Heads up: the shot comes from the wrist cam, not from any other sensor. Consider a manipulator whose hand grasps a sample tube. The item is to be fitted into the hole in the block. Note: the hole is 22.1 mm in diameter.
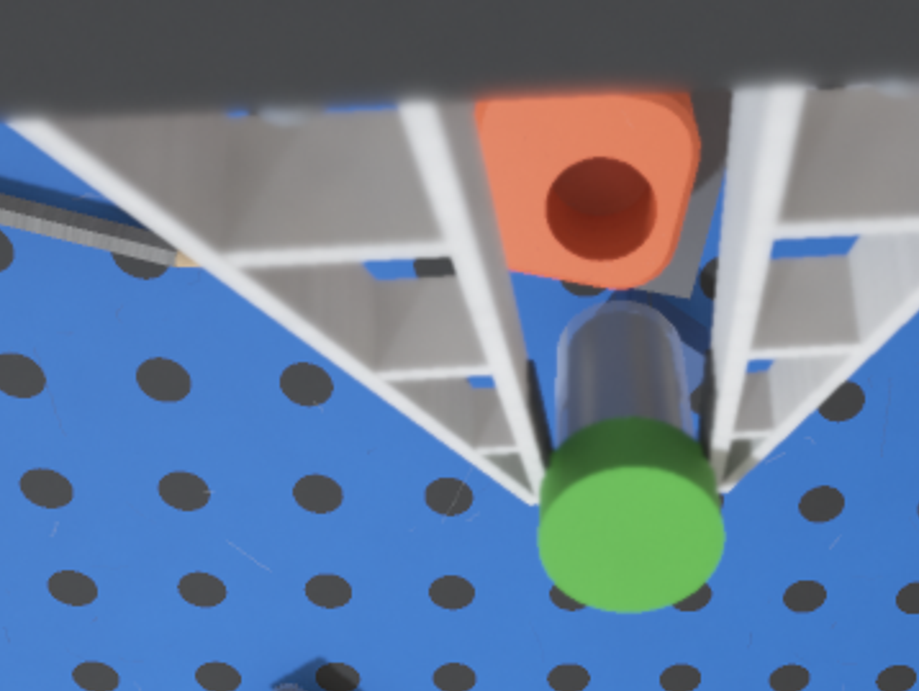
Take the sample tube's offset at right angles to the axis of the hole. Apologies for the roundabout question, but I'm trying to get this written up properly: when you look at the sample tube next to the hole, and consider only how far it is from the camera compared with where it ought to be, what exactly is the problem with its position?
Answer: It's too far from the camera

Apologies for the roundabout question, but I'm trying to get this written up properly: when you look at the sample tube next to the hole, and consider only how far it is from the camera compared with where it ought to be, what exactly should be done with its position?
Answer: Move it closer to the camera

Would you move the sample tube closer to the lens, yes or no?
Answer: Yes

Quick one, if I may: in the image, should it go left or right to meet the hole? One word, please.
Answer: left

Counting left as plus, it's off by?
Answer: -1.8 mm
